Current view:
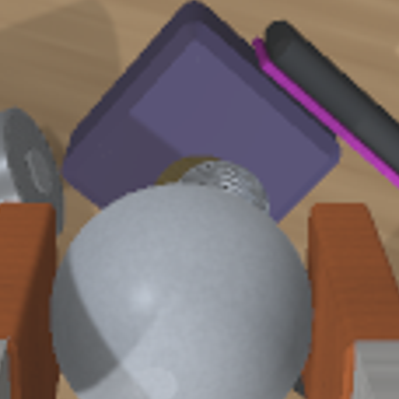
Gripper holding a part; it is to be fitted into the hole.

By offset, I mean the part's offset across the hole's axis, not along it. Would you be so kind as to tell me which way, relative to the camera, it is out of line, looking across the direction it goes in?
Toward the camera
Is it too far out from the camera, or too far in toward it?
Too far in toward the camera, 7.6 mm.
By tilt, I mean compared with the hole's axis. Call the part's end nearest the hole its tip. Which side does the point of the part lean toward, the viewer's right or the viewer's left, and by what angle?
The viewer's right, 10°
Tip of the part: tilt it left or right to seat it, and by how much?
Left by 10°
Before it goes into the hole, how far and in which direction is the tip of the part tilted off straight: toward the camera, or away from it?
3° toward the camera
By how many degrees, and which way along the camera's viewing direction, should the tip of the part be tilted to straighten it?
3° away from the camera
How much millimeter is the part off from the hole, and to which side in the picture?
3.0 mm to the right
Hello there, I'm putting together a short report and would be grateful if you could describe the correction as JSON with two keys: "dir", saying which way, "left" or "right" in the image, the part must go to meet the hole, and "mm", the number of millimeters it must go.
{"dir": "left", "mm": 3.0}
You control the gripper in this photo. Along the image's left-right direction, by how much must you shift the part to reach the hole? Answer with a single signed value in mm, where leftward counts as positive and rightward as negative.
+3.0 mm
